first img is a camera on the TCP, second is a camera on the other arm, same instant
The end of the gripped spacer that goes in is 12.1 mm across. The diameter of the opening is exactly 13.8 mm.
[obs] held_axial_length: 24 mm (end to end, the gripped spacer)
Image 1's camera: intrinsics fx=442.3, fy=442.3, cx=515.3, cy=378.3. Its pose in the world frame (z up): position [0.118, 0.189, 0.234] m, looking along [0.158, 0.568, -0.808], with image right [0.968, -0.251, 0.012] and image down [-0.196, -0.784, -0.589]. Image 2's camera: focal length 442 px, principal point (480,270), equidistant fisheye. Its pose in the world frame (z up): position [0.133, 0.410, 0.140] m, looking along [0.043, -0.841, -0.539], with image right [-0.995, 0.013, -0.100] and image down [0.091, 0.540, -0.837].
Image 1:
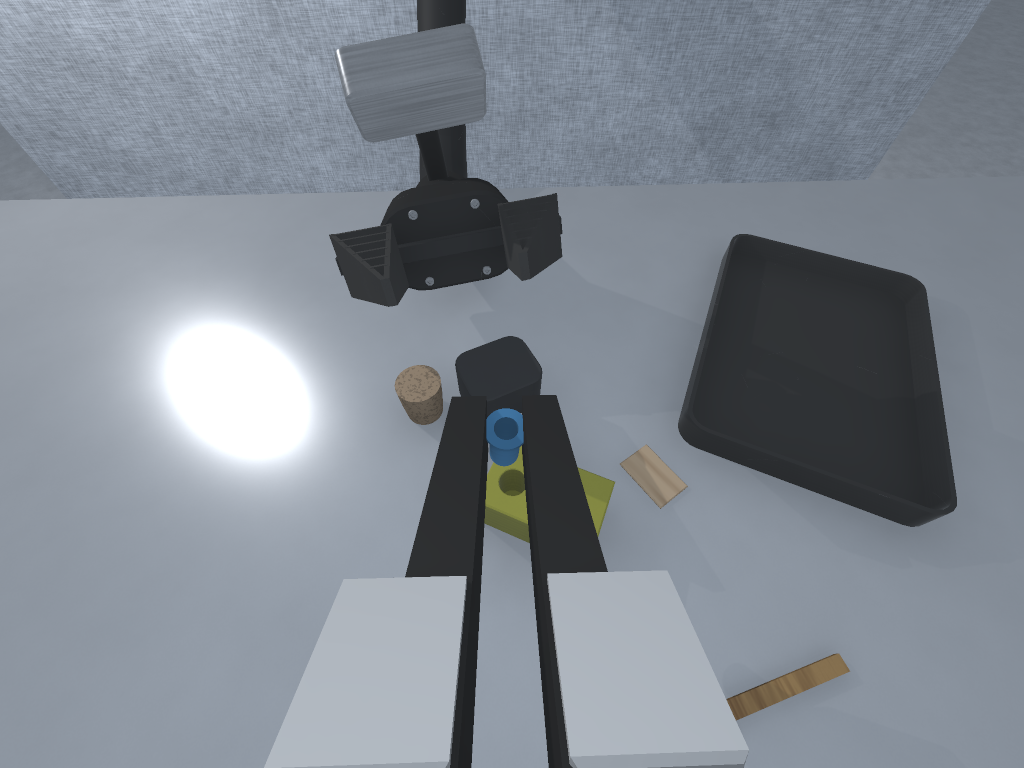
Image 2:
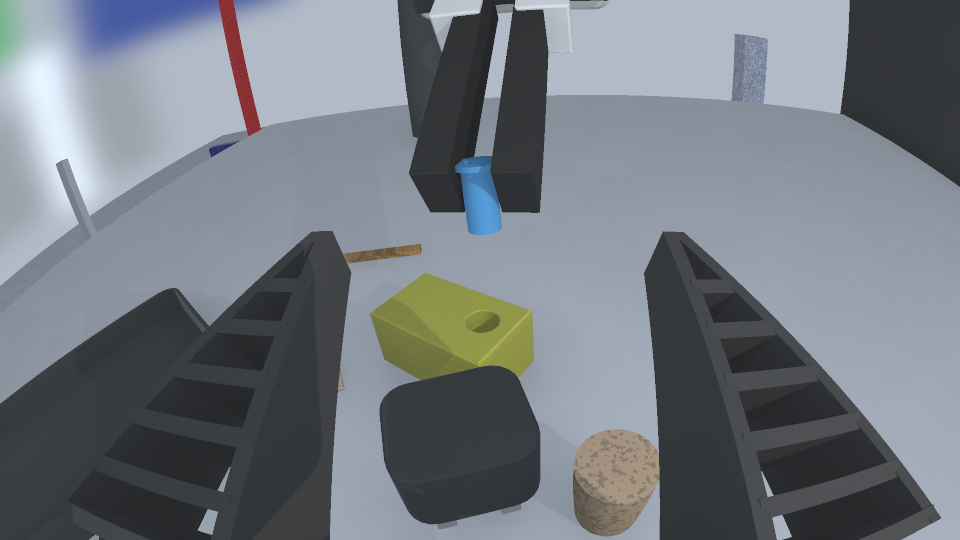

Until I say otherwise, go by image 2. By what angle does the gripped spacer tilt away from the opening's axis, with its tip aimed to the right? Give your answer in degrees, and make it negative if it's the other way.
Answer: 1

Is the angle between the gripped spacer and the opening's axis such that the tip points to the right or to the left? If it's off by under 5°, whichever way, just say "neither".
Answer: neither

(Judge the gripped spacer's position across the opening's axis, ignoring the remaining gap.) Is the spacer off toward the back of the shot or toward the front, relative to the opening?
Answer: Toward the back

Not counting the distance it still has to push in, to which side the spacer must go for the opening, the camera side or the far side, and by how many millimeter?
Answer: To the camera side, 2.3 mm.

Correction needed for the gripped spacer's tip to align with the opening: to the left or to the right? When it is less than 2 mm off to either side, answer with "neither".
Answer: left

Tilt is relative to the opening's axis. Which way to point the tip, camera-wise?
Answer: Away from the camera.

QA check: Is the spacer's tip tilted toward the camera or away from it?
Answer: The tip is tilted 7° toward the camera.
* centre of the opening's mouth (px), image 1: (513,482)
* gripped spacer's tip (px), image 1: (504,452)
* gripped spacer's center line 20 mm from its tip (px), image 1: (505,433)
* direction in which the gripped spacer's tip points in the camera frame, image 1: [-0.05, 0.50, 0.86]
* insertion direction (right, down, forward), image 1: [-0.01, 0.59, 0.81]
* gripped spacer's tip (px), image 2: (484,228)
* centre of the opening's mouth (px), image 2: (482,320)
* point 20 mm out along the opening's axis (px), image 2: (477,279)
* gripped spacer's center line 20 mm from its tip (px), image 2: (478,174)
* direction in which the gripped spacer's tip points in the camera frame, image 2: [0.11, 0.89, 0.44]
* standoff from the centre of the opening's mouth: 39.6 mm
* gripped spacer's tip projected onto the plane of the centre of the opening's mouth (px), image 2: (494,315)
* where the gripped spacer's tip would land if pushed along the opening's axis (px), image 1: (504,489)

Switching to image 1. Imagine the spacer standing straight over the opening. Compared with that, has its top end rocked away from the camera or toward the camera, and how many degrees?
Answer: Toward the camera, 6 degrees.

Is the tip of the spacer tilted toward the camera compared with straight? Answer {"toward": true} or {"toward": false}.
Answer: {"toward": false}

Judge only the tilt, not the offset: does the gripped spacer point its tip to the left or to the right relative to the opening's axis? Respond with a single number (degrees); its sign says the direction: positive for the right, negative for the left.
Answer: -2

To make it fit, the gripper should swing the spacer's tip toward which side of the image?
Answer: Right
